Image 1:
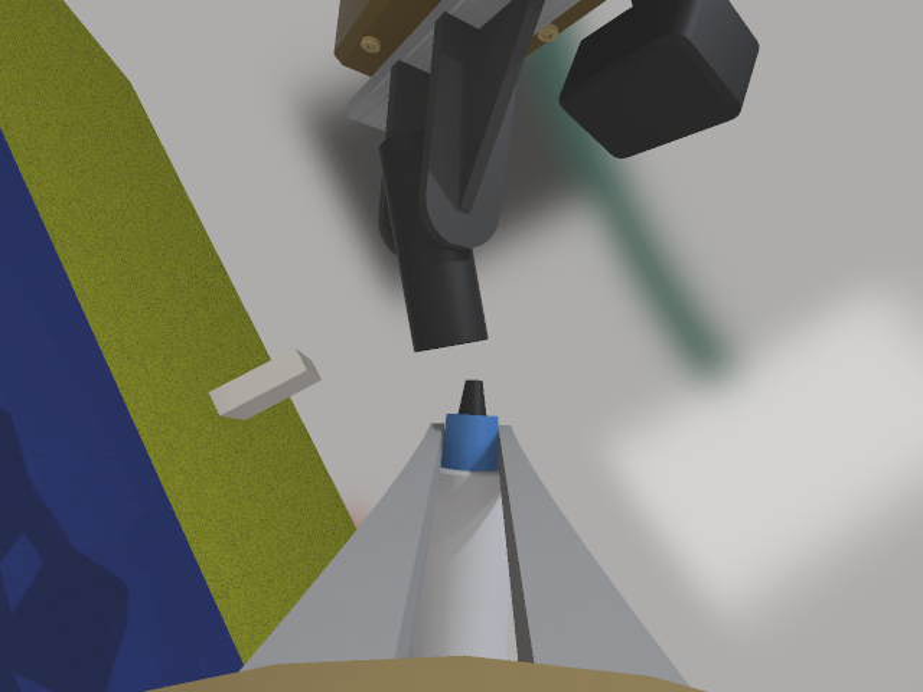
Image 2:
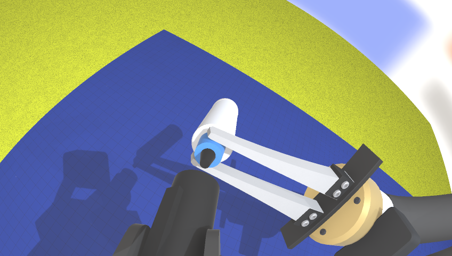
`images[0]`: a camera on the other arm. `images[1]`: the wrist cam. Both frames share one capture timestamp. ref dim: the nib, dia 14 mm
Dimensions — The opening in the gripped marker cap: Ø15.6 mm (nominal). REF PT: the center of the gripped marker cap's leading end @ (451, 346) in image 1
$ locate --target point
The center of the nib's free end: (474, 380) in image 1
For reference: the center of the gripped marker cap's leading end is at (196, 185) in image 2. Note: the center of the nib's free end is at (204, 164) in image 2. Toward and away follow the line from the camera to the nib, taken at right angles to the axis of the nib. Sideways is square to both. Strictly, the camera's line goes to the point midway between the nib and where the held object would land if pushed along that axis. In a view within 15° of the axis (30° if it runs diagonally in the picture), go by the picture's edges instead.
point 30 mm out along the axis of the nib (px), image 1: (480, 261)
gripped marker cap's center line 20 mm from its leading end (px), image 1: (437, 265)
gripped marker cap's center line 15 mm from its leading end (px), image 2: (188, 217)
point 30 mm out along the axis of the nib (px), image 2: (187, 210)
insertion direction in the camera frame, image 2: [0.08, -0.30, 0.95]
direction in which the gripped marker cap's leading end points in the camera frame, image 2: [0.10, -0.54, 0.84]
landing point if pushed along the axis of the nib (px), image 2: (200, 175)
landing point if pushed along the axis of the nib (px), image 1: (449, 378)
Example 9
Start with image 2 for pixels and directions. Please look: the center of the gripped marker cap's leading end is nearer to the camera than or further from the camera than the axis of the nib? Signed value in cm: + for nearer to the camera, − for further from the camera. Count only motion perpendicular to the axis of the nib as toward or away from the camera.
-0.6
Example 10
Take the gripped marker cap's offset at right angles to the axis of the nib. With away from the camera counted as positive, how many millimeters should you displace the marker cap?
-6 mm
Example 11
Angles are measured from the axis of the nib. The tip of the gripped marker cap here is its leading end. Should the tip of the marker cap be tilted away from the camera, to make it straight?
Yes
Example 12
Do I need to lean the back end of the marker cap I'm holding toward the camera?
Yes.
